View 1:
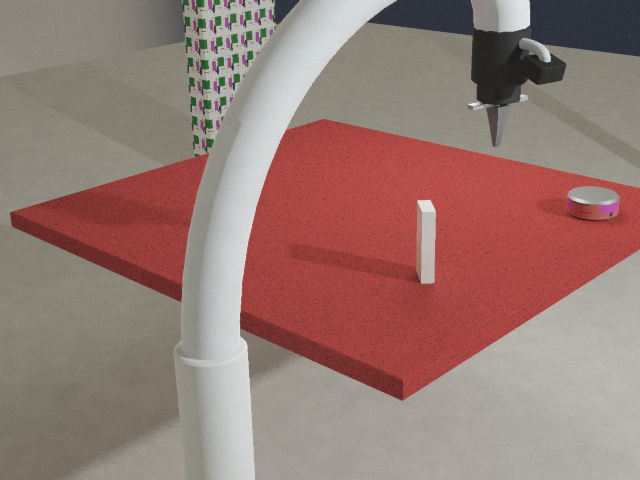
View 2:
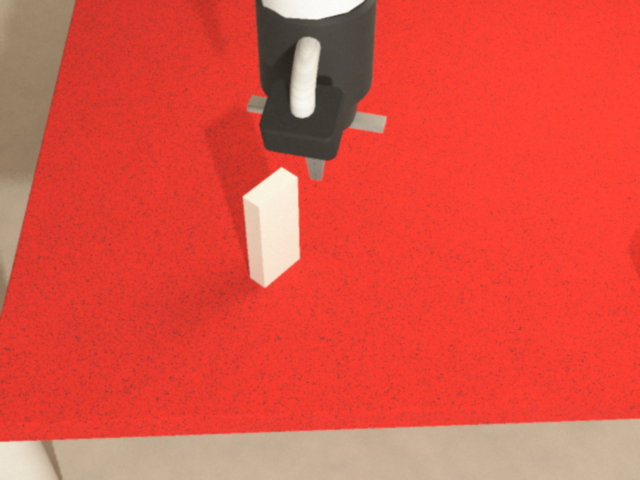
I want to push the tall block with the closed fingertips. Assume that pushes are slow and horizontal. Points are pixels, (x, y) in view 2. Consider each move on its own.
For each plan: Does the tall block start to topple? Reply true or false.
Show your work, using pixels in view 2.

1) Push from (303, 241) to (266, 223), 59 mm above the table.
Center of mass: (272, 229)
The push is 59 mm up, and the edge of the base is 10 mm past the center of mass.
Tipping takes table friction over about 0.2, and most tables have more.
Answer: true

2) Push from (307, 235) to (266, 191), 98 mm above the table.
Center of mass: (272, 229)
The push is 98 mm up, and the edge of the base is 11 mm past the center of mass.
Tipping takes table friction over about 0.1, and most tables have more.
Answer: true
